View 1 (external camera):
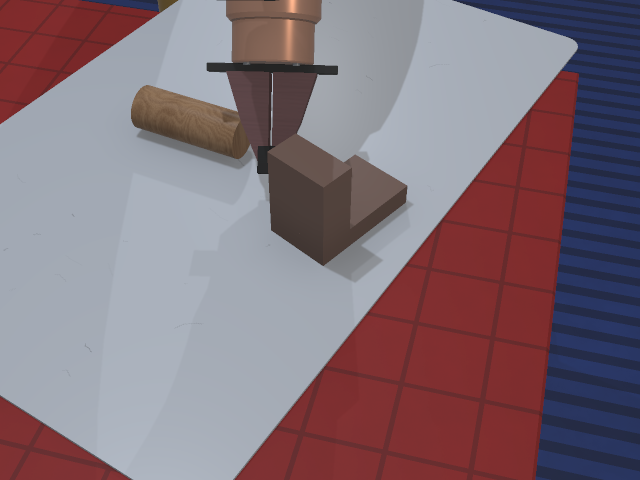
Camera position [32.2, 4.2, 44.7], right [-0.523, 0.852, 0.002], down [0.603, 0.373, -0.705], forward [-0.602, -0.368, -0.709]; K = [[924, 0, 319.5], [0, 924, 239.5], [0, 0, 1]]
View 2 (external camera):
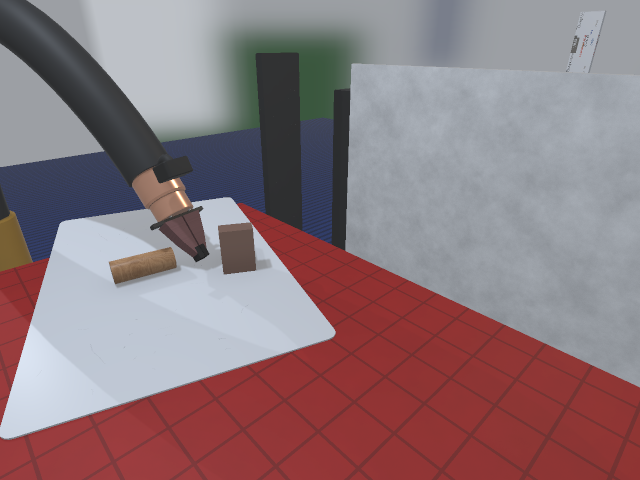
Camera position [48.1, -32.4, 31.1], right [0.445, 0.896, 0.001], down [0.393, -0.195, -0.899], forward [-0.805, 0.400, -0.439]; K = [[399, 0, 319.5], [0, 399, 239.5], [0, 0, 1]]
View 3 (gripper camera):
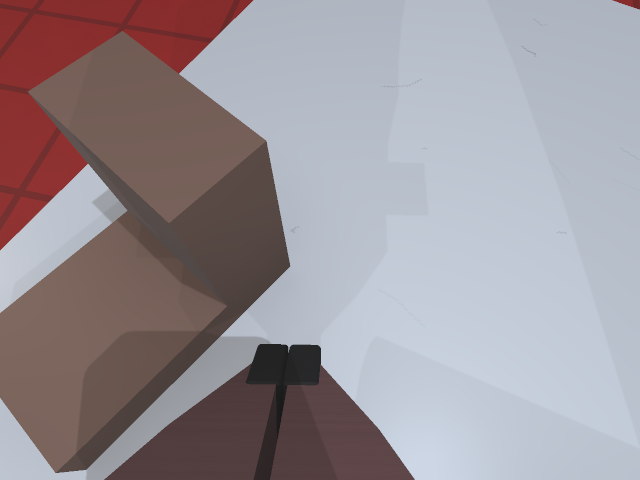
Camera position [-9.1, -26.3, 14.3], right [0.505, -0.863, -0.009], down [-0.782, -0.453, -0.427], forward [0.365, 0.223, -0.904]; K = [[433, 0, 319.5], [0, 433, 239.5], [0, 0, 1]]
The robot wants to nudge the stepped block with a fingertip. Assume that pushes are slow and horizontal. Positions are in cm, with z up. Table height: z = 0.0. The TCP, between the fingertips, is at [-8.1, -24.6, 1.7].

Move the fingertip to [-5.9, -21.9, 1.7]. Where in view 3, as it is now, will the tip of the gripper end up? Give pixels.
[254, 267]

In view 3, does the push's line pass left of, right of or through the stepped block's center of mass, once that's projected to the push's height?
Right of it

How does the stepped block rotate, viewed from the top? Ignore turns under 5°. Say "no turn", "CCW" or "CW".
CCW
